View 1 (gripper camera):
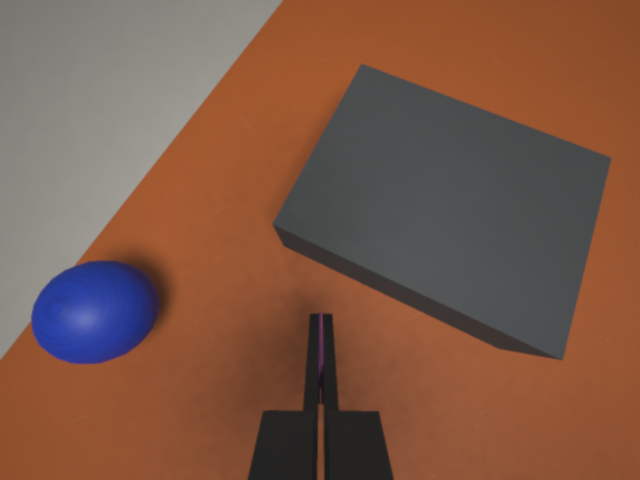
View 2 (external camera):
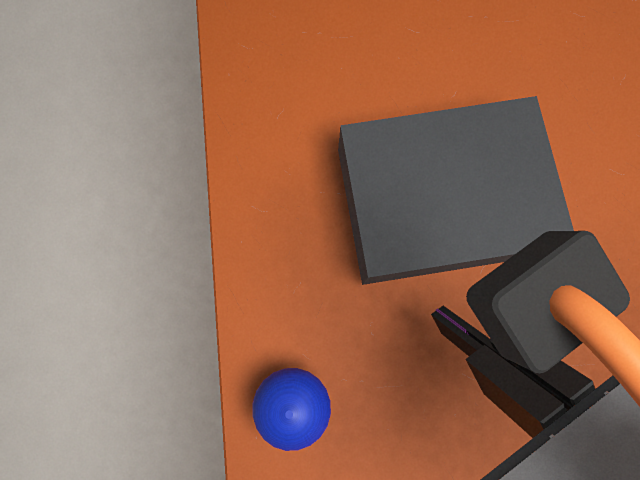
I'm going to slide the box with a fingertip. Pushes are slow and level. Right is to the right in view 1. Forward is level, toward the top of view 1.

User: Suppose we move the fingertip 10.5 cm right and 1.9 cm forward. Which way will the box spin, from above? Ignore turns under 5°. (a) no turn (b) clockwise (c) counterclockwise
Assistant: c

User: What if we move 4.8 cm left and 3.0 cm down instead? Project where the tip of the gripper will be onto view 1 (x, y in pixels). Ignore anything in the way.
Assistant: (243, 327)

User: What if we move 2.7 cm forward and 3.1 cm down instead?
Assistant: (321, 283)

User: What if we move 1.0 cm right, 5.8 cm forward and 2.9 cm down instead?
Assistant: (336, 235)
